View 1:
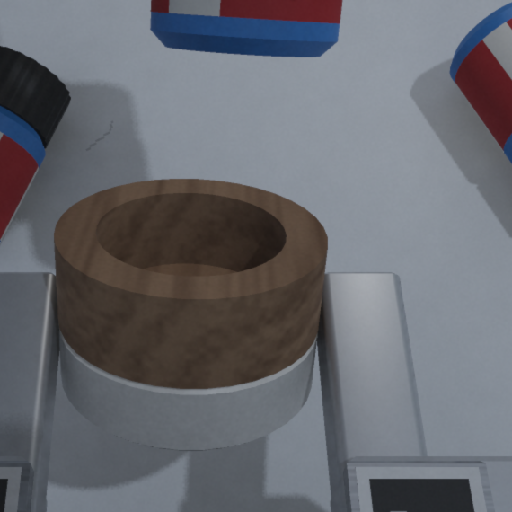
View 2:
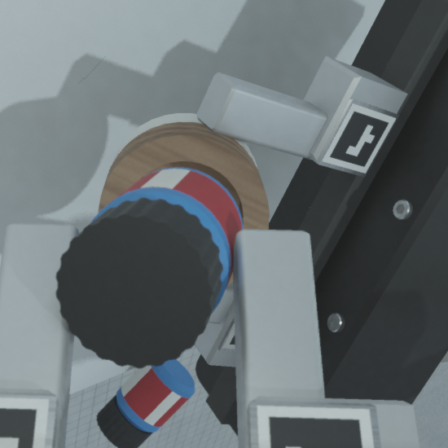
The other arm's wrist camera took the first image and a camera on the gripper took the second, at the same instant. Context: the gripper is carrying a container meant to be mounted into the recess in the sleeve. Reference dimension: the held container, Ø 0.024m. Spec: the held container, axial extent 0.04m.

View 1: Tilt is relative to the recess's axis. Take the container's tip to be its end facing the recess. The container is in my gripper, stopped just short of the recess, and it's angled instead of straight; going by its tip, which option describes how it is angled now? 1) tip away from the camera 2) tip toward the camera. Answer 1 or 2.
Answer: 2
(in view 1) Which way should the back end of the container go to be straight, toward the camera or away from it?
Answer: Toward the camera, by 12°.
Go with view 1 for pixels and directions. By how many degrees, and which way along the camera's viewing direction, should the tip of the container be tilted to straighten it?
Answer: 12° away from the camera
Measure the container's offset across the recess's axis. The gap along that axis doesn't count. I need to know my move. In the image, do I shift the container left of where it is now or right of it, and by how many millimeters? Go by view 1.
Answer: Left of it, 5.7 mm
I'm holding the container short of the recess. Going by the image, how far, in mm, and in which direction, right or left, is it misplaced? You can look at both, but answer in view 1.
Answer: 5.7 mm, right
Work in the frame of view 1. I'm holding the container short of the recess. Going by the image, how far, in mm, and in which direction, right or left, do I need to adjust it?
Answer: 5.7 mm, left
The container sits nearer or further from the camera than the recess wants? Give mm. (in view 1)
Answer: Further, 3.4 mm.
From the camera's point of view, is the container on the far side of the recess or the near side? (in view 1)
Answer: The far side
